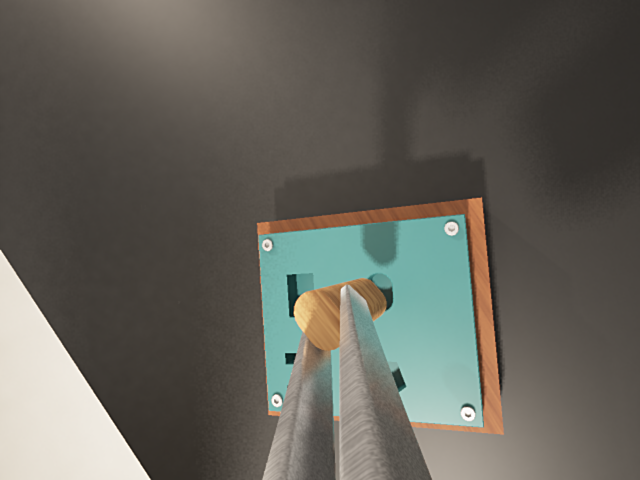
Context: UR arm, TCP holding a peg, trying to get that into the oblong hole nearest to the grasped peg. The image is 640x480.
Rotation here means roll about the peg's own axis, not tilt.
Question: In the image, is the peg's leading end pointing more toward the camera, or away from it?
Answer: away

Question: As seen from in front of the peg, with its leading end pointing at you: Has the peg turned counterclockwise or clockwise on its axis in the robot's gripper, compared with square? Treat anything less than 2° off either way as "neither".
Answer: neither

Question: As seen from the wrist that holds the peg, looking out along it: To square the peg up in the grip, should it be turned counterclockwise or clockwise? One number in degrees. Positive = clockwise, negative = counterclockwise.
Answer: 0.0
